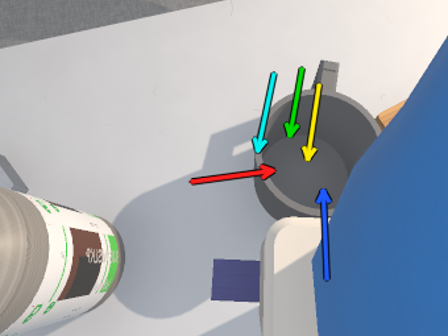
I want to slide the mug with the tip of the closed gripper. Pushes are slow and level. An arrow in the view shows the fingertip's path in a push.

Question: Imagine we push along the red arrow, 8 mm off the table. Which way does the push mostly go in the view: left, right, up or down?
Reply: right

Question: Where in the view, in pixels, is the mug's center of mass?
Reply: (310, 158)

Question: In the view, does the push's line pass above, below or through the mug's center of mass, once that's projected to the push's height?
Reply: Through it

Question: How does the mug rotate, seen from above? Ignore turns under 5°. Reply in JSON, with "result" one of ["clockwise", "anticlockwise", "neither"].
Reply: {"result": "neither"}
